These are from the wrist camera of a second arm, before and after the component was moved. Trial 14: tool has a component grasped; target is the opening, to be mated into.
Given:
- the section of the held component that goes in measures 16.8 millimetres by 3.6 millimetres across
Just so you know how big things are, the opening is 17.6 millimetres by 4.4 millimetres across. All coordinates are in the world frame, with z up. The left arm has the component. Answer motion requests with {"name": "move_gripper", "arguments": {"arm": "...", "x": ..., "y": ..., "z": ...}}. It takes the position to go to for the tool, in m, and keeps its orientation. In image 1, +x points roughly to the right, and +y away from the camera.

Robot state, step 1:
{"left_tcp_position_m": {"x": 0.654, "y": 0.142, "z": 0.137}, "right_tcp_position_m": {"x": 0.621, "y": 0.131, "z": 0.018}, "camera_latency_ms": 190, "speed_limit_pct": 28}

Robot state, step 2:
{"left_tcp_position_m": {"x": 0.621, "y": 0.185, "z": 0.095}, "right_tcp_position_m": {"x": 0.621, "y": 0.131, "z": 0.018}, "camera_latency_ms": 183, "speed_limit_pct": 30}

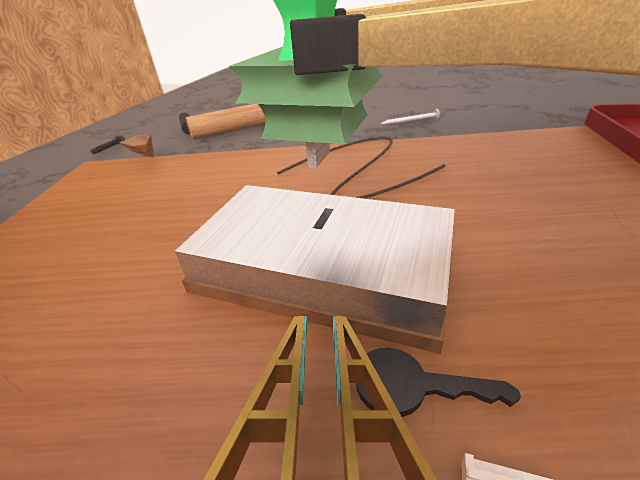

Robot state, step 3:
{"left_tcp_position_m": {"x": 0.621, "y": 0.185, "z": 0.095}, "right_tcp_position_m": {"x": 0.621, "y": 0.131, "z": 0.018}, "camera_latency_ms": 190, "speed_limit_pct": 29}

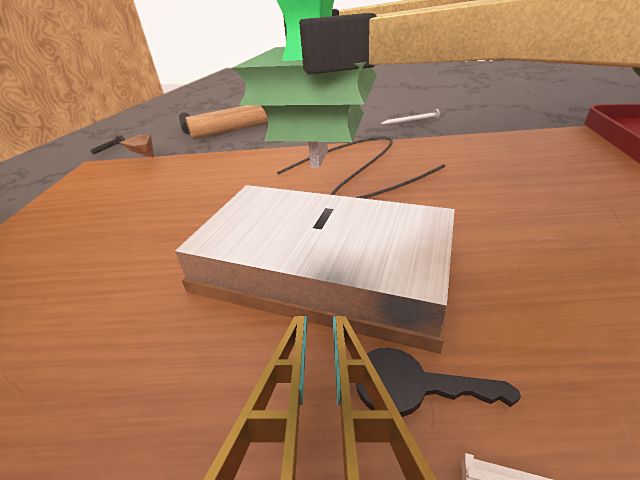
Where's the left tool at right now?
{"x": 0.621, "y": 0.185, "z": 0.095}
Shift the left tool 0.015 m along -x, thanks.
{"name": "move_gripper", "arguments": {"arm": "left", "x": 0.606, "y": 0.185, "z": 0.095}}
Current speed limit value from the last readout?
29%
